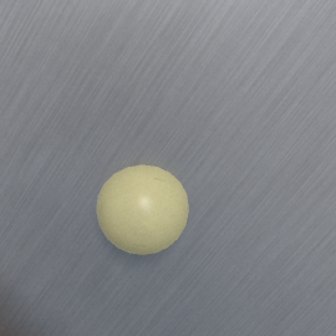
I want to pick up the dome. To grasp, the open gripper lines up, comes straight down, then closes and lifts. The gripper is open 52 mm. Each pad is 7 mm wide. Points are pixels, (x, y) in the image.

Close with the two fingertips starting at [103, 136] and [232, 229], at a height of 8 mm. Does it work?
No.
